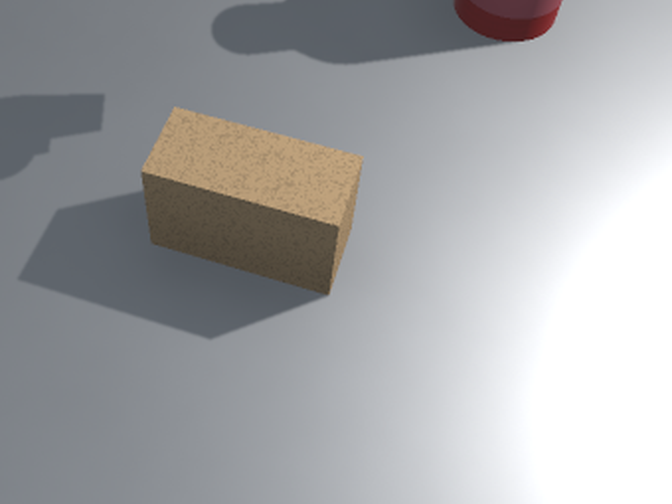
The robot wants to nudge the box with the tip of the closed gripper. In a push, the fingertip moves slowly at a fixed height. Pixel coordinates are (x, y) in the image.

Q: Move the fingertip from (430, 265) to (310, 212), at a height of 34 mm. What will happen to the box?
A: It slides along with almost no turn.
